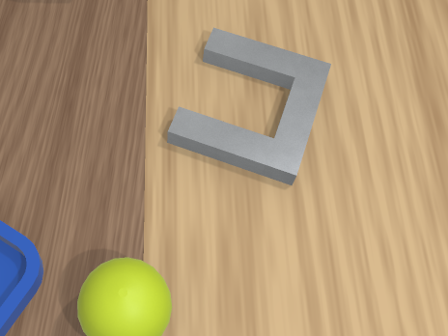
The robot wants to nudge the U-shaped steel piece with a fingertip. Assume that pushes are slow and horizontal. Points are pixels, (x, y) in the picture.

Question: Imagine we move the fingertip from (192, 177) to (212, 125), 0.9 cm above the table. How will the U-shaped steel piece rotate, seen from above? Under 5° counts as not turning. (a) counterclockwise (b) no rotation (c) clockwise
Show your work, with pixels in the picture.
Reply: In the picture, it goes mostly up.
The center of mass is at (261, 106).
The push's line passes left of the center of mass.
Pushing up, left of the center of mass, turns it clockwise.
Answer: c
